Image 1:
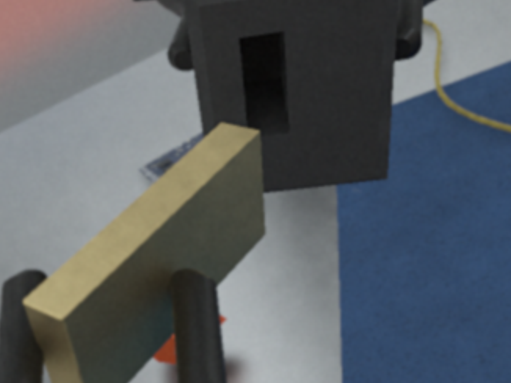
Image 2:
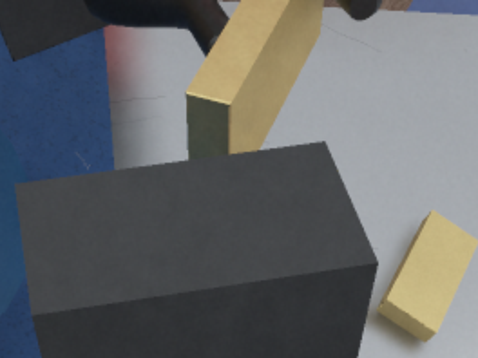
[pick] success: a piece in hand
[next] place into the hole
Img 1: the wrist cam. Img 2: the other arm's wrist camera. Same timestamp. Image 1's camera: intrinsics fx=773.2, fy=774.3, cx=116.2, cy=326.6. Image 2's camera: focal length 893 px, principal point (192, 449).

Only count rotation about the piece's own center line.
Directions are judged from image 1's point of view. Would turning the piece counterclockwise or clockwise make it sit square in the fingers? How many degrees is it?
clockwise, 13 deg
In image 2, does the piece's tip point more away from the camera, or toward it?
toward
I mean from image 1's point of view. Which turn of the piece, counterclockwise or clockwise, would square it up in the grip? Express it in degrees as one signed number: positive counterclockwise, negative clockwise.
-13
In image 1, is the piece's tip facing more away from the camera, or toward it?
away
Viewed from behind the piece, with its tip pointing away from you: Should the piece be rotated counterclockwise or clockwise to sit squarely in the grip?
clockwise
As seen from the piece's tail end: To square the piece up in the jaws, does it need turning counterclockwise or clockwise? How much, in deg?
clockwise, 13 deg
